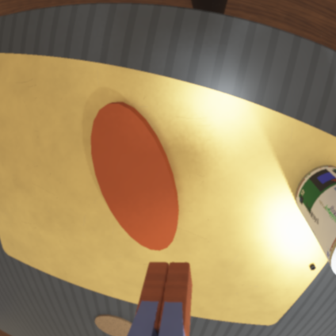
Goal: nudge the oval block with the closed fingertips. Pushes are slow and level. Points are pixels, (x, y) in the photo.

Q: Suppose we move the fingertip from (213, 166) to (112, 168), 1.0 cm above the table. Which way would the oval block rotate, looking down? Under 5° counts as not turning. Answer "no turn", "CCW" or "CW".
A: CCW
